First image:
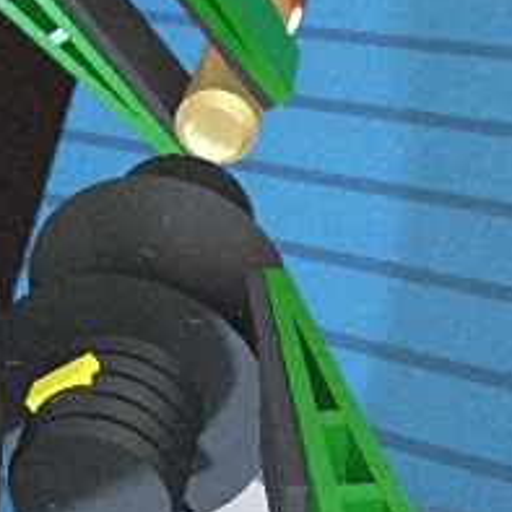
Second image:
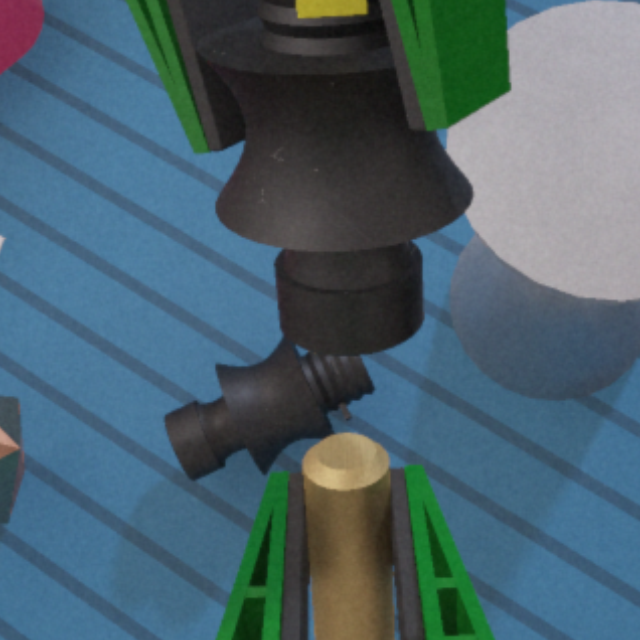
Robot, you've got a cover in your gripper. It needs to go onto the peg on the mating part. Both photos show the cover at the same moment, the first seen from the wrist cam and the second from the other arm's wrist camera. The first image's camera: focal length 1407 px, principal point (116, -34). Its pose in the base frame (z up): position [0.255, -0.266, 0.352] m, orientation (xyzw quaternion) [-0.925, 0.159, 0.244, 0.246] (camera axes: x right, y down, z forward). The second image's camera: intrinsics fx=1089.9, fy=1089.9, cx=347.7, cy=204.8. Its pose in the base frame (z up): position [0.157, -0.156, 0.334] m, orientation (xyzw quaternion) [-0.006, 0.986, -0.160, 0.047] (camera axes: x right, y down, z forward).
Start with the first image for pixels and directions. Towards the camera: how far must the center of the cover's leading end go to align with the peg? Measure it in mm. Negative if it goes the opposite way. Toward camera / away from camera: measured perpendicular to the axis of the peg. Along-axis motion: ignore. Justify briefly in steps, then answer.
The first image: leading end at (182, 217), peg at (213, 133)
The second image: leading end at (351, 319), peg at (345, 451)
Let g be the gap along the axis, d the offset away from the first image's camera, and s the offset to the right in the first image
s ≈ -0.2 mm
In the first image it looks 12.9 mm out along the axis: 0.49 g + 0.87 d = 12.9
In the second image it looks 18.5 mm out along the axis: 0.8 g + 0.35 d + 0.48 s = 18.5
Solving: g = 22.2 mm, d = 2.3 mm
So: +2.3

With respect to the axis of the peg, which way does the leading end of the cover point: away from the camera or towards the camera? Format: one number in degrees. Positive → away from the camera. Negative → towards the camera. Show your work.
If it were straight, the cover would be seen about 33° from end-on
It's seen about 33° from end-on
Its back end leans 33 - 33 = 0°
So: 0

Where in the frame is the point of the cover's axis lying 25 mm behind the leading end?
(149, 318)

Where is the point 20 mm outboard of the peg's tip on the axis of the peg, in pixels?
(191, 197)

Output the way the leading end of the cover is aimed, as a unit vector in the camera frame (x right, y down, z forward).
[0.21, -0.36, 0.91]

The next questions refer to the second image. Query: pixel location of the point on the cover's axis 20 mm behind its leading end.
(343, 192)

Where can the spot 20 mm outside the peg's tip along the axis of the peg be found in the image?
(339, 337)

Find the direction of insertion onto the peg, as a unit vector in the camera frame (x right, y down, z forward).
[0.04, 0.91, 0.40]

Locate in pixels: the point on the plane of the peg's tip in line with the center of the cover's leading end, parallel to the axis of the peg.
(357, 446)

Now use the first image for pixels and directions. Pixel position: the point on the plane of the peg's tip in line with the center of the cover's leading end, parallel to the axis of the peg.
(208, 144)

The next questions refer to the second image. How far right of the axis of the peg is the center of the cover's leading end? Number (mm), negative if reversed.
+1.9

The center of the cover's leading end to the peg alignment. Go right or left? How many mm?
1.9 mm left

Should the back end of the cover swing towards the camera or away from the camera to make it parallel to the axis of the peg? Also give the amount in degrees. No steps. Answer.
0°
